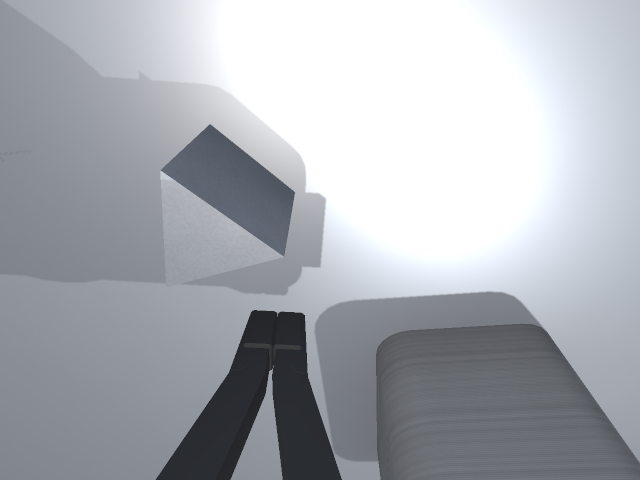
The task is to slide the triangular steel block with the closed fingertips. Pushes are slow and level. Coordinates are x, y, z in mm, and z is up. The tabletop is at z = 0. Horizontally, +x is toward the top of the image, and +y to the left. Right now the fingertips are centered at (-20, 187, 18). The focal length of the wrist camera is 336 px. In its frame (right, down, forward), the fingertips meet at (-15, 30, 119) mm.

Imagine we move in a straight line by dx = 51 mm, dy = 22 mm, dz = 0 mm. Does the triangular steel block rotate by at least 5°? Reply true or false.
true

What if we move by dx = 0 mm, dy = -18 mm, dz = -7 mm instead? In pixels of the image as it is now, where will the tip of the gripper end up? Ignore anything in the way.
(327, 310)

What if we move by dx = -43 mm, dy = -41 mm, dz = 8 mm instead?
(383, 414)
